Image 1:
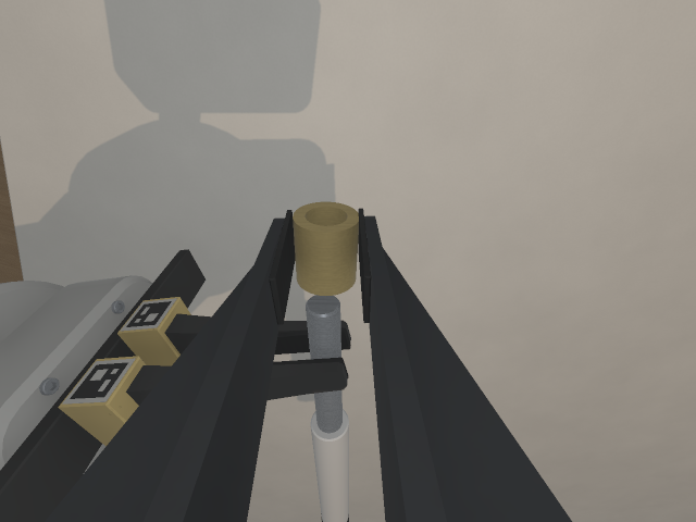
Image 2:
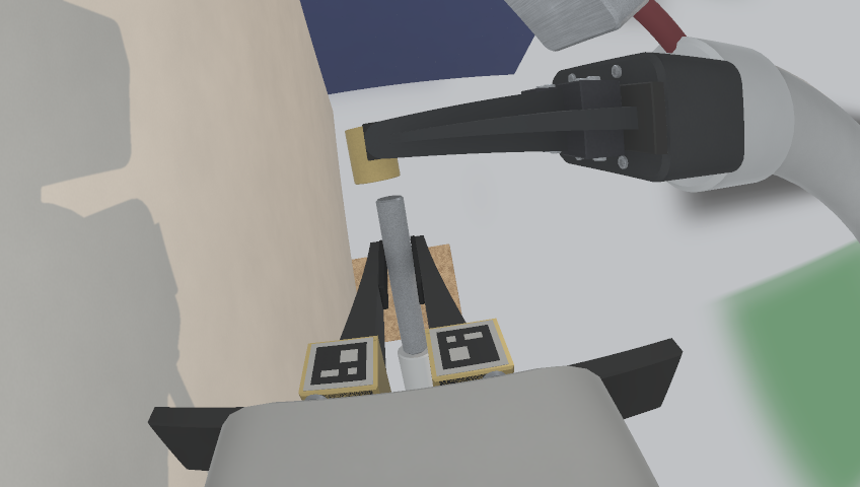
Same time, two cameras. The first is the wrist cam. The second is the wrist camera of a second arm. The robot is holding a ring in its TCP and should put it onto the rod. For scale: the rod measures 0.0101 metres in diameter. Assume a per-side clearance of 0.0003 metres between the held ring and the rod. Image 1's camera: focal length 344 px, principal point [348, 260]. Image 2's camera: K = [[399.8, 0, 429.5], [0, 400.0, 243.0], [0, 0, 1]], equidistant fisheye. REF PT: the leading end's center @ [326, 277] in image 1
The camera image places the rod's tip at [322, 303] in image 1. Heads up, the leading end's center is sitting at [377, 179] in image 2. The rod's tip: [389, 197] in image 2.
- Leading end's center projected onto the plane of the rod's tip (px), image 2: [380, 198]
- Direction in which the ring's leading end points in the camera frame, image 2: [0.17, 0.95, 0.26]
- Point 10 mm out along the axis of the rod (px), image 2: [384, 170]
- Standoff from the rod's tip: 7.0 mm
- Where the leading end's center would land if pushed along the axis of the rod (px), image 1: [327, 296]
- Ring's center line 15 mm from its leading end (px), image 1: [326, 231]
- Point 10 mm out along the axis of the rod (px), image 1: [321, 276]

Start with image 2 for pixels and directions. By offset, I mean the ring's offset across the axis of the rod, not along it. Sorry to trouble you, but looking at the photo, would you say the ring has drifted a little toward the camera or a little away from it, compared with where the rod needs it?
away

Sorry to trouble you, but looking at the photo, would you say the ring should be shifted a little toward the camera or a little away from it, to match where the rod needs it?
toward
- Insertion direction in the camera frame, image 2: [0.14, 0.95, 0.29]
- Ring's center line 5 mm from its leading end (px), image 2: [375, 166]

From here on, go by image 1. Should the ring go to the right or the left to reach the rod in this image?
The left

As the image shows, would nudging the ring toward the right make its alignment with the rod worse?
Yes
